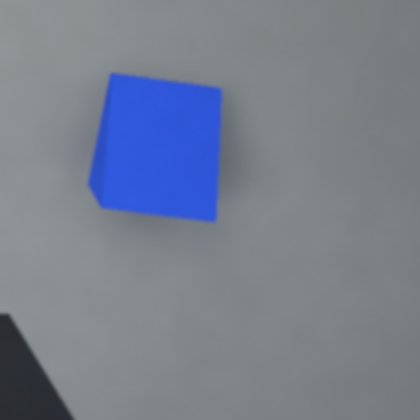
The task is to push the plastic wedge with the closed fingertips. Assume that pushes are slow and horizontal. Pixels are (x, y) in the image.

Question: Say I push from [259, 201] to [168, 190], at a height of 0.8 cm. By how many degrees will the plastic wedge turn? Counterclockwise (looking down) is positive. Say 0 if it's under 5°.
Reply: -20
